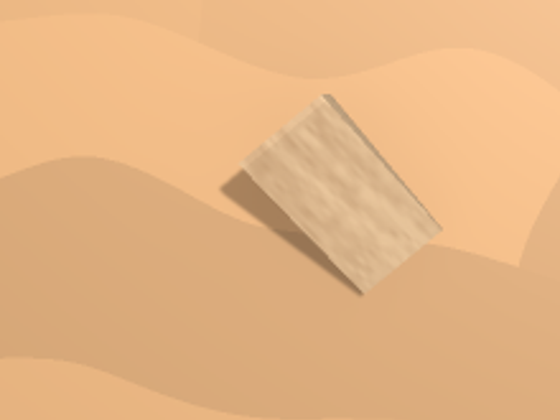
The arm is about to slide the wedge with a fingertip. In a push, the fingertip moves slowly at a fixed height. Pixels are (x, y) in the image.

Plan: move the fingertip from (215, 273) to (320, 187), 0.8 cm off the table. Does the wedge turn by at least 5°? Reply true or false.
false
